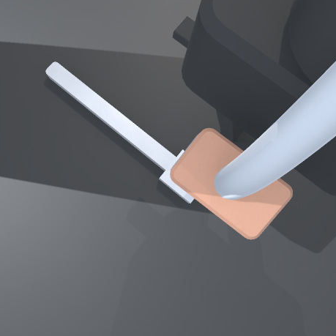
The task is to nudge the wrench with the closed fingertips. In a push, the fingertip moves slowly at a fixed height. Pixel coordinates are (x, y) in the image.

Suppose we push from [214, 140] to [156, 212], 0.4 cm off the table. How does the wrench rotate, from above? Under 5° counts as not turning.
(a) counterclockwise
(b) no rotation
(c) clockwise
c
